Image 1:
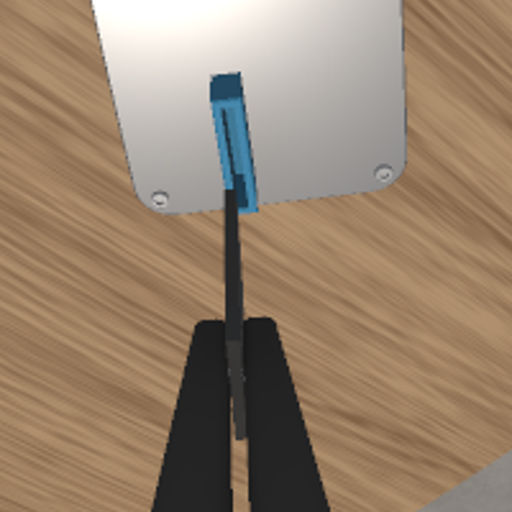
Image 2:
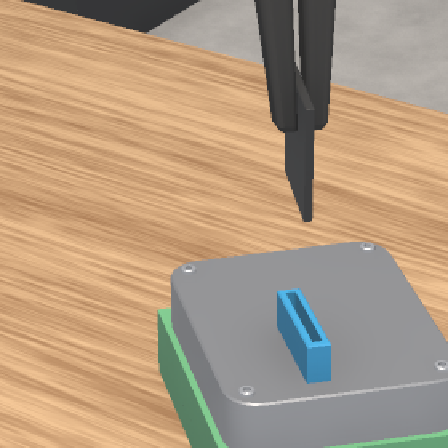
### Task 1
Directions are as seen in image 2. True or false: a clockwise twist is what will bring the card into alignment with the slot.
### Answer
False

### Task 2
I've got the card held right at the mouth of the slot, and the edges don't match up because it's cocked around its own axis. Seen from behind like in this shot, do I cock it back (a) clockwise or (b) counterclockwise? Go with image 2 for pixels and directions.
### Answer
b

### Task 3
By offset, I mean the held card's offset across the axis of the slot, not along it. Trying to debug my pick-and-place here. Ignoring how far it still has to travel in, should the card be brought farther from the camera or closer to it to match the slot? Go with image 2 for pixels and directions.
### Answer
Closer

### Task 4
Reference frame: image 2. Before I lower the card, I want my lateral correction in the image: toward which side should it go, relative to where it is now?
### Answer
The right.

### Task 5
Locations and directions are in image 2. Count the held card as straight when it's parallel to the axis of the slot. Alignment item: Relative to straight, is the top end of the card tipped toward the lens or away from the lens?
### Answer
The top end is tipped 4.6° toward the lens.

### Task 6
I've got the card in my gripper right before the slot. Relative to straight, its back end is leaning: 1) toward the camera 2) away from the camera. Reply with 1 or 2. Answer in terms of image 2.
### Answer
1

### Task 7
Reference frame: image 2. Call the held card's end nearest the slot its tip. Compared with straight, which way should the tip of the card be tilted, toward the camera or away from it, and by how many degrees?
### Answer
Toward the camera, 4.6°
